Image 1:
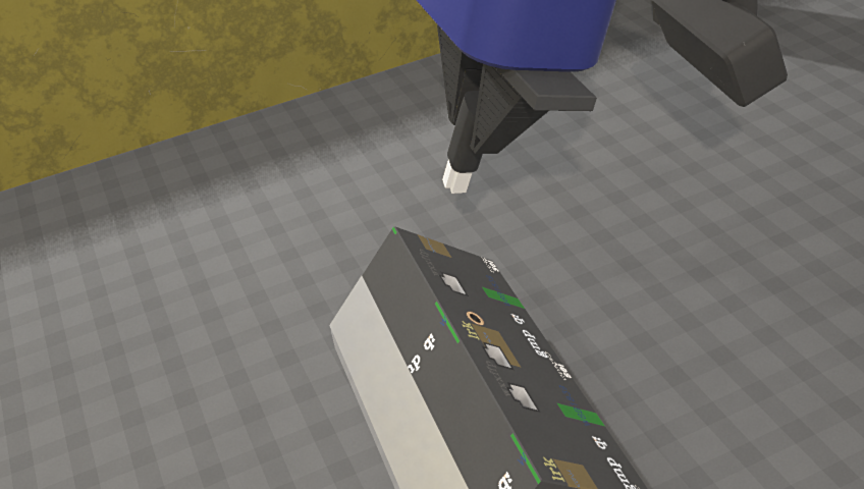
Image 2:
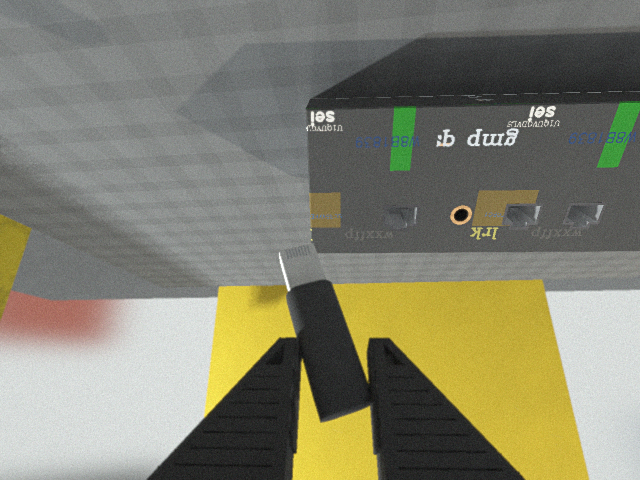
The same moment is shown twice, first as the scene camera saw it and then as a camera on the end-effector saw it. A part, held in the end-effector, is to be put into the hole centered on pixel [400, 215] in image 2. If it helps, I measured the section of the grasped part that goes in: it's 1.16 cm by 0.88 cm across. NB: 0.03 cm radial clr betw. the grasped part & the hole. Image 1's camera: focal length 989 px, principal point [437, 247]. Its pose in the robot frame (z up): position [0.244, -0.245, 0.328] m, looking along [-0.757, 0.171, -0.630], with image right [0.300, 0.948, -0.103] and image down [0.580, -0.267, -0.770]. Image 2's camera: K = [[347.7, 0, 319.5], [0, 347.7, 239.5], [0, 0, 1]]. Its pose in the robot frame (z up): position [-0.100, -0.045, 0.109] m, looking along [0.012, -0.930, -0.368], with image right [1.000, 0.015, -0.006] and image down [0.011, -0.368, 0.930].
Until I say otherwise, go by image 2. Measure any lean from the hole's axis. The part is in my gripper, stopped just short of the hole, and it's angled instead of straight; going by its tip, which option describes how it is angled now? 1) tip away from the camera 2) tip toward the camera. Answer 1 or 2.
2
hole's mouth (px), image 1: [454, 283]
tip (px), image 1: [455, 183]
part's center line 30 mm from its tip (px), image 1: [469, 137]
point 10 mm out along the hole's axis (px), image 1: [466, 265]
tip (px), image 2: [296, 251]
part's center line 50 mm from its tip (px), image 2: [346, 410]
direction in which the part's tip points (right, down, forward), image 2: [-0.29, -0.80, 0.53]
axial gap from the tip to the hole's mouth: 28 mm
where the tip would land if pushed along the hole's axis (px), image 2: [302, 216]
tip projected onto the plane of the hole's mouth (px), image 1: [422, 232]
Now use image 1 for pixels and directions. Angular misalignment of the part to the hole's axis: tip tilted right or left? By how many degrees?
right, 10°
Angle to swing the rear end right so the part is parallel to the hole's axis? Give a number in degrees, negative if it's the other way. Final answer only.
10
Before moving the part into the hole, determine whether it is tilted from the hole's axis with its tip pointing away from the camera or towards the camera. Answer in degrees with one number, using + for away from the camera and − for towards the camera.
32
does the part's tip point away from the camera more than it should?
yes
